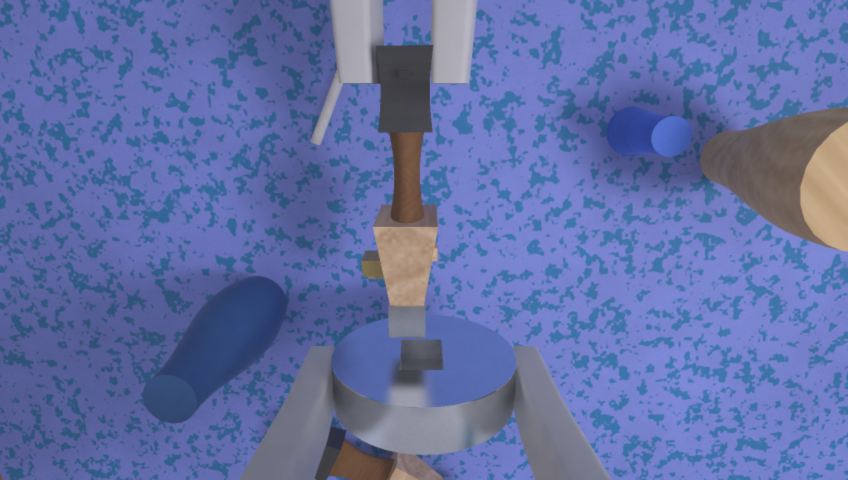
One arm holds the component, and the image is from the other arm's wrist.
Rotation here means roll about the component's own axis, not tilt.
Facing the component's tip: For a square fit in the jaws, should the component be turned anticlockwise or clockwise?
Anticlockwise
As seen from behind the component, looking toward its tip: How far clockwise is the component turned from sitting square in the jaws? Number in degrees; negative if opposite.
-8
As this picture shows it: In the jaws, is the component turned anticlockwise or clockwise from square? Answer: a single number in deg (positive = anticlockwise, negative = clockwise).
8
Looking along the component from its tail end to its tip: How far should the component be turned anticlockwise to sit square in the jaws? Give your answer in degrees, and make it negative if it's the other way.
-8
